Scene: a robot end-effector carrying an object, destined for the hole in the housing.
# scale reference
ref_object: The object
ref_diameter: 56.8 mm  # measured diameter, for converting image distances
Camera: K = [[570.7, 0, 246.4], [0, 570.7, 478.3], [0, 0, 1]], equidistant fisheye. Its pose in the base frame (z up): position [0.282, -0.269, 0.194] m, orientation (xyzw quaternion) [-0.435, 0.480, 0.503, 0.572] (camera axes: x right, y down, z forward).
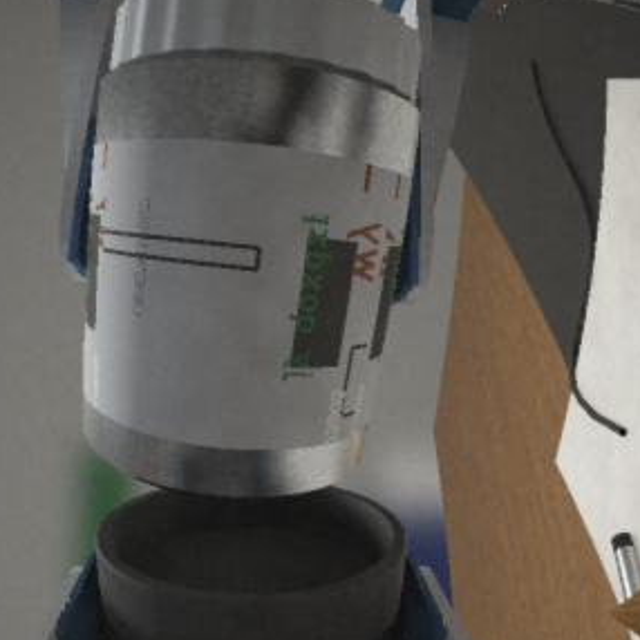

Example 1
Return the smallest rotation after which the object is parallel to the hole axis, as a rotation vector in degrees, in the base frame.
[-3, -7, 9]

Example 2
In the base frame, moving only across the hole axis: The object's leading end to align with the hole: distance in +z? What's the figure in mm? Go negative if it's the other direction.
-5.6

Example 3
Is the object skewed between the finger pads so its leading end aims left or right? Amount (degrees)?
Left, 2°

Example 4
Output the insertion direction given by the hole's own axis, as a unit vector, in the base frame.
[-0.91, 0.41, 0.03]

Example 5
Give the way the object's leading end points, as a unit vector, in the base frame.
[-0.82, 0.54, 0.17]

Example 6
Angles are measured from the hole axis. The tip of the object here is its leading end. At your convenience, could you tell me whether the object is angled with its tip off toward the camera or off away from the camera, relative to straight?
Away

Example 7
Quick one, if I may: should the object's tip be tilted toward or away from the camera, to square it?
Toward

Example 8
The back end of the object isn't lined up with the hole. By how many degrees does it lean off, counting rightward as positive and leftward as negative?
+6°
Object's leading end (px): (223, 435)
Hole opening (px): (250, 524)
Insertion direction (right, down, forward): [0.00, 0.95, 0.31]
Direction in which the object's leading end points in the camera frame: [-0.11, 0.88, 0.47]
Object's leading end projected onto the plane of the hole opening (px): (224, 523)
